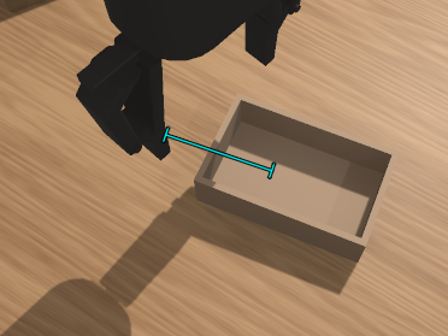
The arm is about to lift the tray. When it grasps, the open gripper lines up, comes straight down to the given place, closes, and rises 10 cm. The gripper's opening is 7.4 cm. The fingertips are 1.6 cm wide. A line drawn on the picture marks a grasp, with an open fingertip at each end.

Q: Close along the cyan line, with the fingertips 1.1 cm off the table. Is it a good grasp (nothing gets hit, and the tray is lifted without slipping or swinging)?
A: Yes.
